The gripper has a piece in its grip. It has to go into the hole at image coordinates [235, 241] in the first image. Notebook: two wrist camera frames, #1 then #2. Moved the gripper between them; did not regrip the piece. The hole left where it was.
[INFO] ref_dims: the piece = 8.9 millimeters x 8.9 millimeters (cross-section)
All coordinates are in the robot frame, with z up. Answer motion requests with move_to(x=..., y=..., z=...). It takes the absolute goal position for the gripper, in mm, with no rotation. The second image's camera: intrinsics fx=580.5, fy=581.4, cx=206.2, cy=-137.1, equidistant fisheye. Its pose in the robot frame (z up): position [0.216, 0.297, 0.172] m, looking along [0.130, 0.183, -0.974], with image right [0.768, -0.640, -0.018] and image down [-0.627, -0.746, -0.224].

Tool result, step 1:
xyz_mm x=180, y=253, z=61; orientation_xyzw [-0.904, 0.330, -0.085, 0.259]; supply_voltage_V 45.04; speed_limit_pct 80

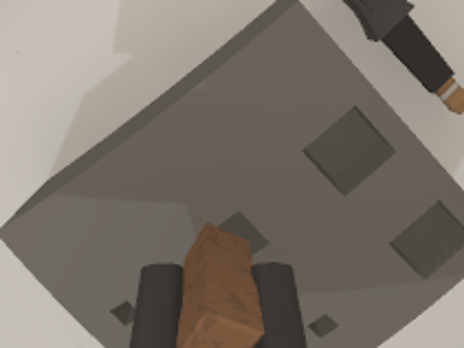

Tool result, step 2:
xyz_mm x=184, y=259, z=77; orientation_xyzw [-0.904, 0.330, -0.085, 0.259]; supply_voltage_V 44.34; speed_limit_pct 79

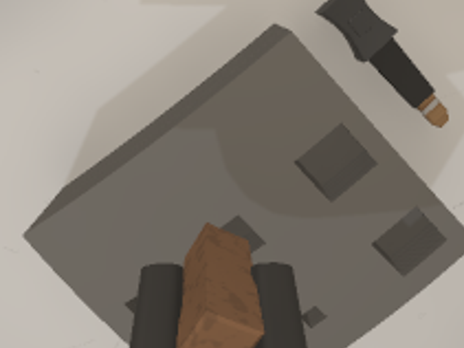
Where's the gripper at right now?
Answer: x=184, y=259, z=77

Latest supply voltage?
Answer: 44.34 V
